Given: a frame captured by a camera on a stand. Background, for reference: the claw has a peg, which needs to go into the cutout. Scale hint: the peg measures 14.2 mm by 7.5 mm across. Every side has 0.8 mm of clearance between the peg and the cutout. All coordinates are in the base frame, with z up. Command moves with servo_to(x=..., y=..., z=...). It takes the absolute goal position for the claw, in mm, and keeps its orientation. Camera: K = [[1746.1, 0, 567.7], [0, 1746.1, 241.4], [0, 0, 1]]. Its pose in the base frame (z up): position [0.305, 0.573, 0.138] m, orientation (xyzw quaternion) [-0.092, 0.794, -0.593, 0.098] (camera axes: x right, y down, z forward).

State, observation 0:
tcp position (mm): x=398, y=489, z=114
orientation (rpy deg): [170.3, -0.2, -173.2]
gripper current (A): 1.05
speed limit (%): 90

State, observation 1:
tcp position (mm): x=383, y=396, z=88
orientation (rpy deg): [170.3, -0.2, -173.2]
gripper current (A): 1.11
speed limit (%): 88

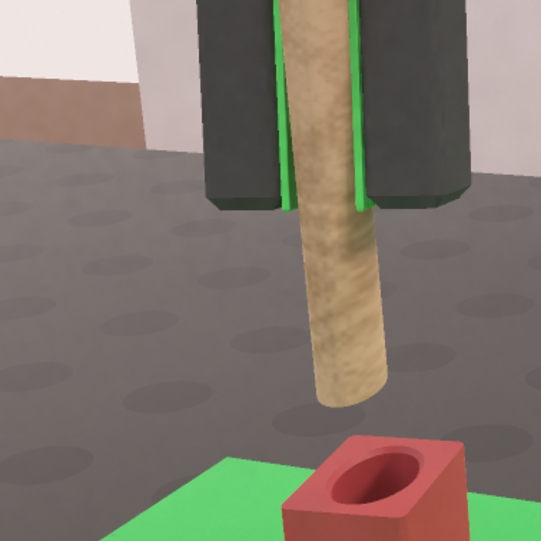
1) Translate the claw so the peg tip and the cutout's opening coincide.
servo_to(x=381, y=396, z=77)

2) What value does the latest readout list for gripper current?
1.11 A
